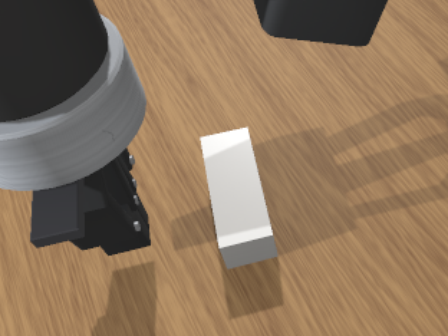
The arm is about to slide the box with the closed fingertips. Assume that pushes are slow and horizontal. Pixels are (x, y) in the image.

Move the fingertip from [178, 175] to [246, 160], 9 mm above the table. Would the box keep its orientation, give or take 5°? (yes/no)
no
